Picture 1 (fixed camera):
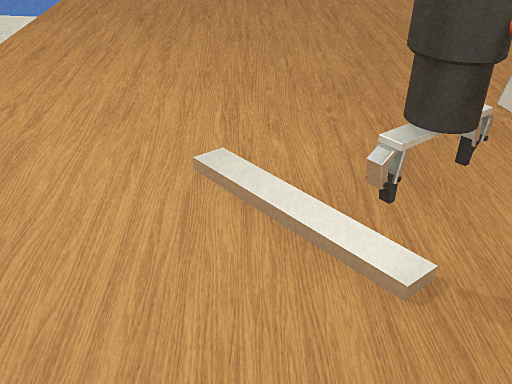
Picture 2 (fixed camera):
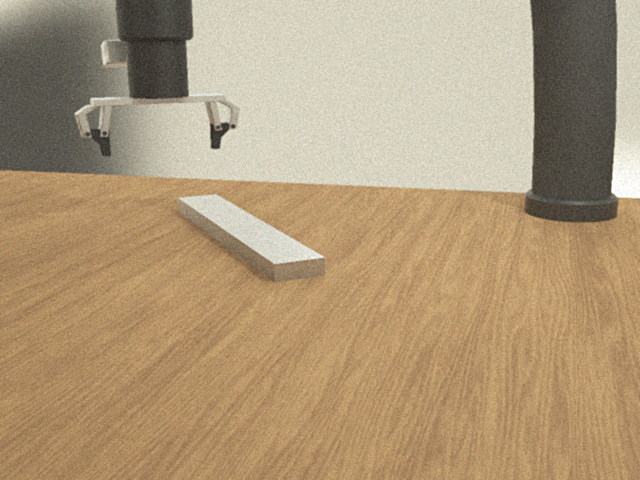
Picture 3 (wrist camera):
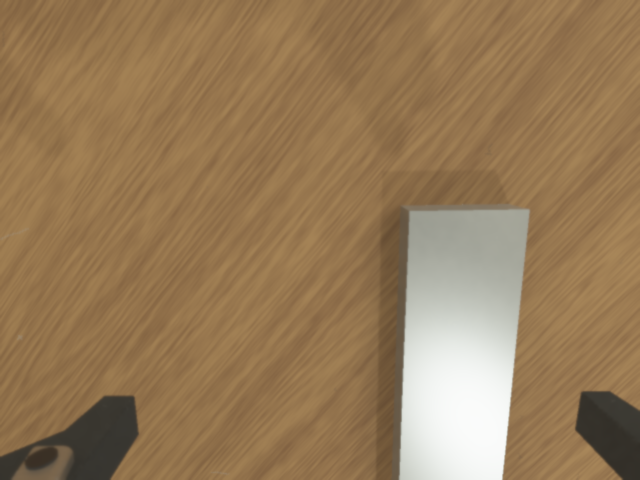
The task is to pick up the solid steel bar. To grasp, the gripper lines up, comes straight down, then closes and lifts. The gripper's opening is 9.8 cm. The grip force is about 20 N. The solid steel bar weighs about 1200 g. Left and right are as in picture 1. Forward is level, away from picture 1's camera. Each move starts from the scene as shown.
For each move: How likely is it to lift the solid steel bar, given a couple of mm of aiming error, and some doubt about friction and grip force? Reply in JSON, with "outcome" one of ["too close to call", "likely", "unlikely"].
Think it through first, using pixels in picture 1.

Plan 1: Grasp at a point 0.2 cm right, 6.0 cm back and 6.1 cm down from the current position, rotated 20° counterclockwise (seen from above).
Open fingertips: [418, 325] and [448, 255]
Their height above the table: 0.7 cm
Way in: clear.
The fingers overlap it by 0.7 cm from their tips.
They only catch its edge, so the first finger pushes it aside.
Answer: {"outcome": "unlikely"}

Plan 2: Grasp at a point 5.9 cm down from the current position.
Open fingertips: [377, 261] and [444, 221]
Their height above the table: 0.9 cm
Way in: a finger hits the solid steel bar at [383, 259].
Answer: {"outcome": "unlikely"}

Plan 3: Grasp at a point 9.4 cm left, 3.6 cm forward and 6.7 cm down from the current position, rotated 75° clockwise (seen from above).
Open fingertips: [256, 204] and [348, 239]
Their height above the table: 0.1 cm
Way in: a finger hits the solid steel bar at [254, 194].
Answer: {"outcome": "unlikely"}
